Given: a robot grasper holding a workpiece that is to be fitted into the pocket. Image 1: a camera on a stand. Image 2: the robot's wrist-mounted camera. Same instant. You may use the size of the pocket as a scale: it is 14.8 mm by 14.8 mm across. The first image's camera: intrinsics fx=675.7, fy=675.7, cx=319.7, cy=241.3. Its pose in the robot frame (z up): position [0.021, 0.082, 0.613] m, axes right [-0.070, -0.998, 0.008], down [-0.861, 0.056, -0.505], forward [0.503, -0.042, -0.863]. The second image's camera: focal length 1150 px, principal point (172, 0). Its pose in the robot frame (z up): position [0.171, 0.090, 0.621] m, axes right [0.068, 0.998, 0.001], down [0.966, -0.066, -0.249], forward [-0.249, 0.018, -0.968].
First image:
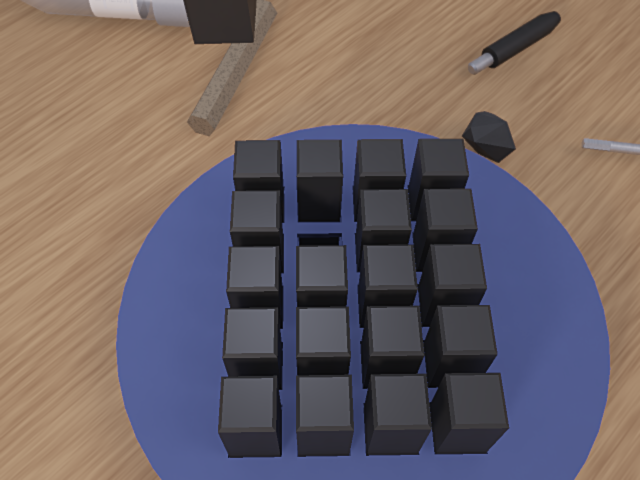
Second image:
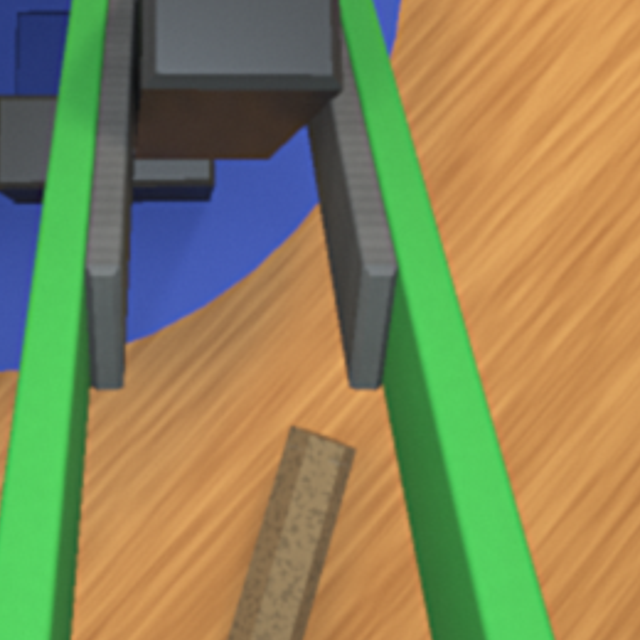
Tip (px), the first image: (226, 25)
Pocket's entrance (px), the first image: (319, 252)
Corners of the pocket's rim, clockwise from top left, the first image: (297, 233), (341, 233), (343, 272), (297, 273)
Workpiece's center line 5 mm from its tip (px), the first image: (223, 9)
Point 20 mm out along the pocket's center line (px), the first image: (320, 220)
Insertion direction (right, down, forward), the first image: [-0.01, 0.50, 0.86]
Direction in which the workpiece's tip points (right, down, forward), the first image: [0.04, 0.50, 0.86]
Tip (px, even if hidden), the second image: (200, 95)
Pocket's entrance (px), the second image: (58, 52)
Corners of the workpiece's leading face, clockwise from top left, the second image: (144, 38), (256, 40), (258, 152), (143, 151)
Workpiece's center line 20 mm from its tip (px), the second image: (215, 57)
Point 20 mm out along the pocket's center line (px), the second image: (46, 26)
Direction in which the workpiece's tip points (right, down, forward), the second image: [-0.04, 0.25, 0.97]
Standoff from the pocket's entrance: 75.8 mm
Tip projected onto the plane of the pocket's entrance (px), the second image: (189, 169)
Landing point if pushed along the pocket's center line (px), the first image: (251, 199)
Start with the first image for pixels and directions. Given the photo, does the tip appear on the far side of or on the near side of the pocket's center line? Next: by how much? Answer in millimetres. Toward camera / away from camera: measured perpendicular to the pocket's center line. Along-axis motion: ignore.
22.6 mm to the far side
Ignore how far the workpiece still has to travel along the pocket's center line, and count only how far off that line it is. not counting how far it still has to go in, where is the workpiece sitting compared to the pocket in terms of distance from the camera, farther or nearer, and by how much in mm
farther, 22.6 mm
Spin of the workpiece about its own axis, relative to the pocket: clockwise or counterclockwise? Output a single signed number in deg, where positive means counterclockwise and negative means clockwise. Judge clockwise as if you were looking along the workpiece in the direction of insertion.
-0.9
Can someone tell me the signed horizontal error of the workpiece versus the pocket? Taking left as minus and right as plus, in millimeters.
-21.3 mm
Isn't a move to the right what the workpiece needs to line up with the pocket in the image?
Yes
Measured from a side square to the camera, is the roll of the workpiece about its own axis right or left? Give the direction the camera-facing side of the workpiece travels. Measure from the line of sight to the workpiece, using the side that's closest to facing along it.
Left
